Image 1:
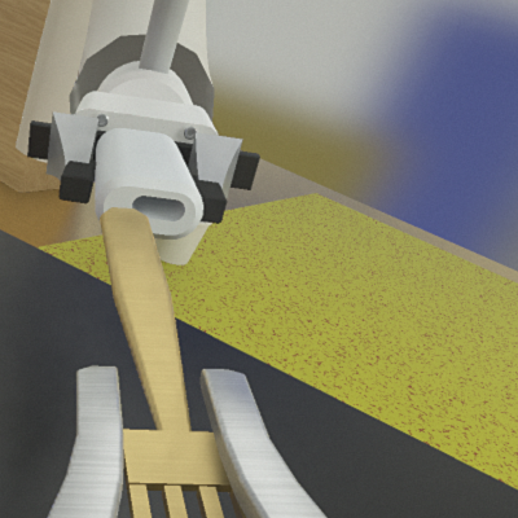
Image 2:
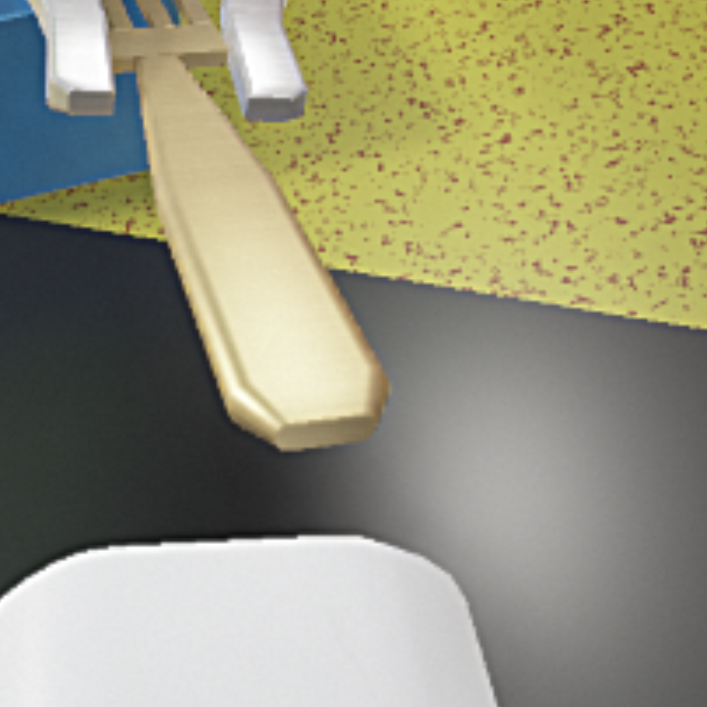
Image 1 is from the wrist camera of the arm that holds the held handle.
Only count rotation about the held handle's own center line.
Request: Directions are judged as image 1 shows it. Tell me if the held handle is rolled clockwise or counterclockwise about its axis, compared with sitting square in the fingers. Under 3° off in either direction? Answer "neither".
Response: clockwise
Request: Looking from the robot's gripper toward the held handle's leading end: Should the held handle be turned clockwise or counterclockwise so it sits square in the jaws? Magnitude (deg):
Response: 5° counterclockwise
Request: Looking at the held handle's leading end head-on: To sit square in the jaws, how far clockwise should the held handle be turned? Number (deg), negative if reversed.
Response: +5
